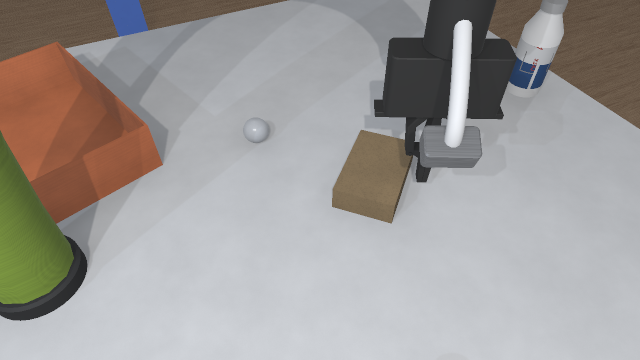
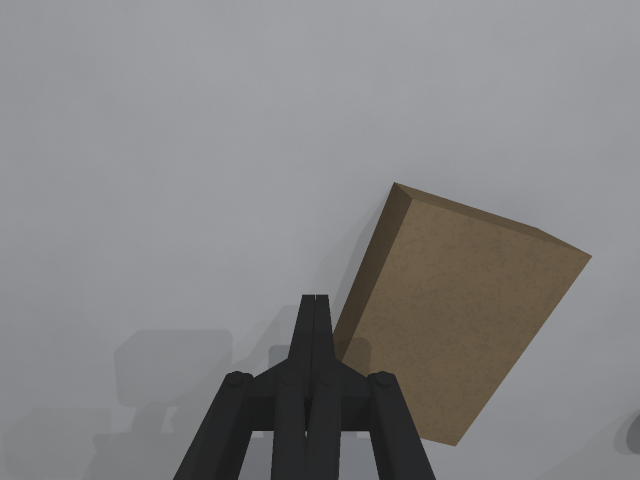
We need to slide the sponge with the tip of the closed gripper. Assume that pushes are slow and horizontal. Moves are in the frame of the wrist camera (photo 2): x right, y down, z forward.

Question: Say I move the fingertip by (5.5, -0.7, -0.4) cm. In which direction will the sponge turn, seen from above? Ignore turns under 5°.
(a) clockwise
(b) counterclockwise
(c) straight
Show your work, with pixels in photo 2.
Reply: The push goes from (315, 307) to (447, 293).
In photo 2, it goes mostly right.
The center of mass is at (426, 322). Projected to the push's height, it's at (432, 334).
The push's line passes above the center of mass.
Pushing right, above the center of mass, turns it clockwise.
Answer: a

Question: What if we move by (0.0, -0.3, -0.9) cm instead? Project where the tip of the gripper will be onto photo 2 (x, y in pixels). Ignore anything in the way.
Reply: (315, 304)

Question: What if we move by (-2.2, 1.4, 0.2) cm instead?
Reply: (264, 339)
